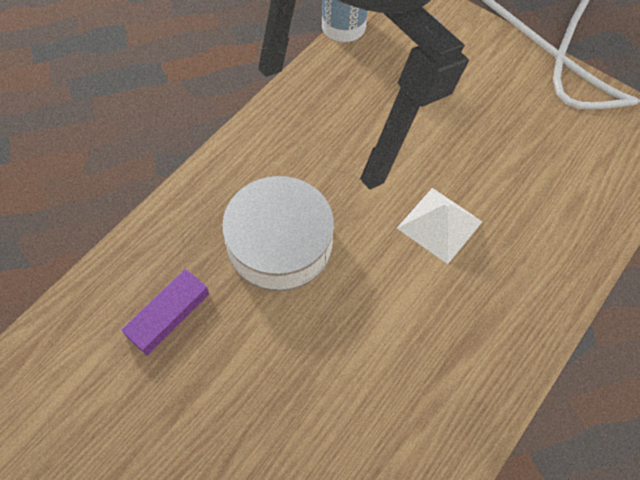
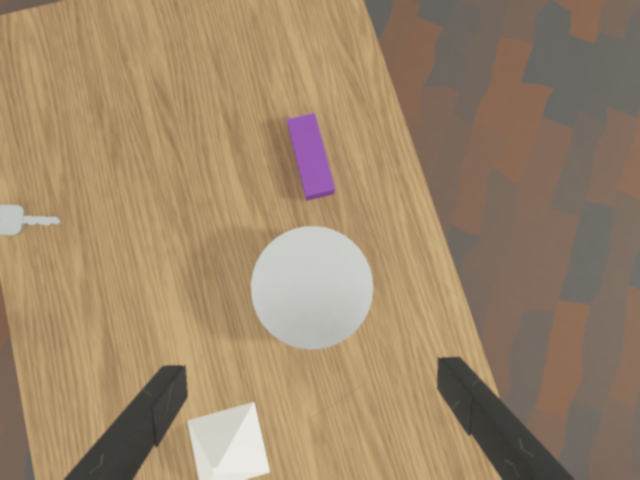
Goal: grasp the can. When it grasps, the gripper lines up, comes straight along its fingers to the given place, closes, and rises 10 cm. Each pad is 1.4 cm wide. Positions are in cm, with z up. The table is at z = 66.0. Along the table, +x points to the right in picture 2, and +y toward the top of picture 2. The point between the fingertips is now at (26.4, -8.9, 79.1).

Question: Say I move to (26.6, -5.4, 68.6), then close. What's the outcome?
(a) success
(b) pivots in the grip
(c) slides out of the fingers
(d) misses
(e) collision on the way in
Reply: a
